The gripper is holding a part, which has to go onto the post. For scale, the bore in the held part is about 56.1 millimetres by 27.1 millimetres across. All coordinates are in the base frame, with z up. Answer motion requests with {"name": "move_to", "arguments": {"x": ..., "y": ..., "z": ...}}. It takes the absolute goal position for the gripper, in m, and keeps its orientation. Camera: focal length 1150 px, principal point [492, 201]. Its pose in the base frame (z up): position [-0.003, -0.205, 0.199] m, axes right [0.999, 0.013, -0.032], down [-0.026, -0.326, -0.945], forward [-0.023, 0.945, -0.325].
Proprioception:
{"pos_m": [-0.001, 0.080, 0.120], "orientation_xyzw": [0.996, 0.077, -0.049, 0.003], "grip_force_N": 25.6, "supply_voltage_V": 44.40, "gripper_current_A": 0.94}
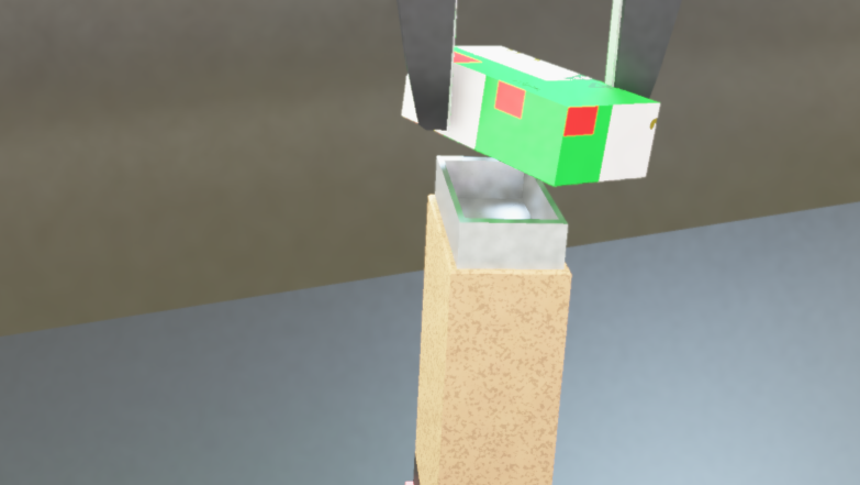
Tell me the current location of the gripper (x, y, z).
[-0.001, 0.080, 0.120]
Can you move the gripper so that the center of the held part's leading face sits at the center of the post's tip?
{"name": "move_to", "arguments": {"x": -0.007, "y": 0.074, "z": 0.111}}
